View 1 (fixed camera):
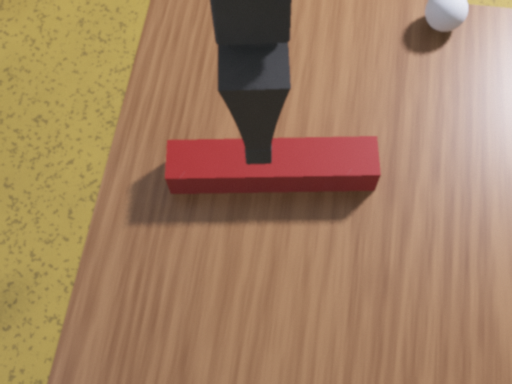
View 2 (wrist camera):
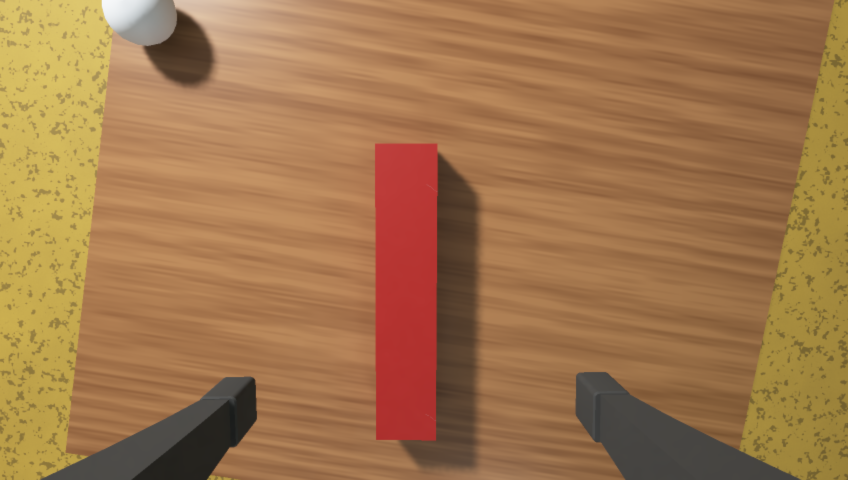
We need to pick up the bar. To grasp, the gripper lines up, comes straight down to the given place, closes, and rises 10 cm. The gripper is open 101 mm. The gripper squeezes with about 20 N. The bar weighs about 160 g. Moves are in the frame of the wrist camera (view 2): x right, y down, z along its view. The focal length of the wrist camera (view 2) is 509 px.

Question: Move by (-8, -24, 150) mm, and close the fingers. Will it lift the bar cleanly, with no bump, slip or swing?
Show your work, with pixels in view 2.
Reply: Open fingertips: (323, 282) and (488, 280)
Their height above the table: 7 mm
Way in: clear.
The fingers overlap it by 24 mm from their tips.
Width at the pads: 34 mm
Once gripped, the pads press on it head-on.
Weight: about 160 g
Center of mass: (407, 290), 4 mm horizontally from the middle of where it's gripped
The pads can hold that.
Answer: Yes.

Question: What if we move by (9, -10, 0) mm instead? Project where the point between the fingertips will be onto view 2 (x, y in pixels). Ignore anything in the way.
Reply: (444, 364)

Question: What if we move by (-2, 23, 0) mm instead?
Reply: (411, 468)

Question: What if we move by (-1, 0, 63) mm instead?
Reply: (415, 353)

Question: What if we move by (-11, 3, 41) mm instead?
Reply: (388, 372)
